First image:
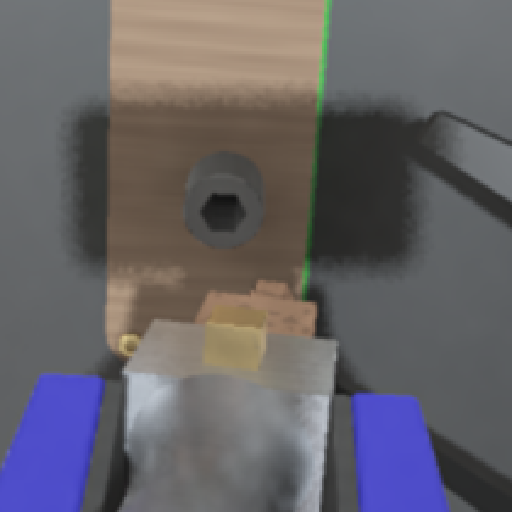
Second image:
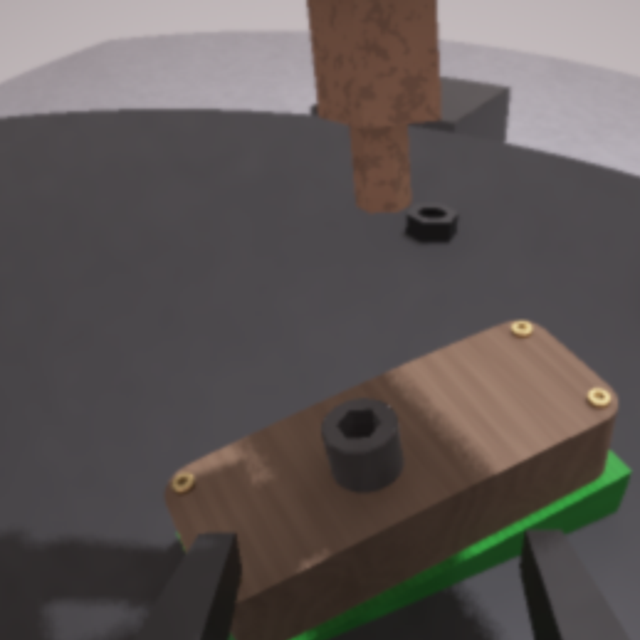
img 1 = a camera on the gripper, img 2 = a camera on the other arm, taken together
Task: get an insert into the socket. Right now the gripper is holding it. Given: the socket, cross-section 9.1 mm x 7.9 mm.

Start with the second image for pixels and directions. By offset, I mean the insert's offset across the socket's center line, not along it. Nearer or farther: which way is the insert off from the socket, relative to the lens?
Nearer
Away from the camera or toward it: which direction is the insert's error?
Toward the camera.
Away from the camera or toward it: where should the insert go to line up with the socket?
Away from it
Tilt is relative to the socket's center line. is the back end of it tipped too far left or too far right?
right
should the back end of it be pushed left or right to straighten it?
left
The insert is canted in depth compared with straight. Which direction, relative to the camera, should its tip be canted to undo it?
Away from the camera
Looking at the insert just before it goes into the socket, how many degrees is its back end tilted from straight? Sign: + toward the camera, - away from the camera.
-10°
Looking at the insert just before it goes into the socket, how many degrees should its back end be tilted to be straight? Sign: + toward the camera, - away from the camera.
+10°
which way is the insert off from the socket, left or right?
right
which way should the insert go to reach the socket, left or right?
left
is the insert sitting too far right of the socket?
yes
